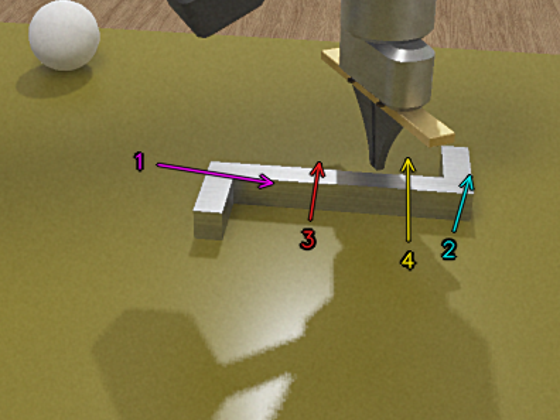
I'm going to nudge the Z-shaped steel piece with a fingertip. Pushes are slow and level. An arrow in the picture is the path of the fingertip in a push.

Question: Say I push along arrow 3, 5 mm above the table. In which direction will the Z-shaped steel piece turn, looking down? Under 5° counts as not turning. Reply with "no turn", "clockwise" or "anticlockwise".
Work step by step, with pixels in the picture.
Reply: The push goes from (310, 219) to (319, 163).
In the picture, it goes mostly up.
The center of mass is at (337, 190). Projected to the push's height, it's at (337, 196).
The push's line passes left of the center of mass.
Pushing up, left of the center of mass, turns it clockwise.
Answer: clockwise
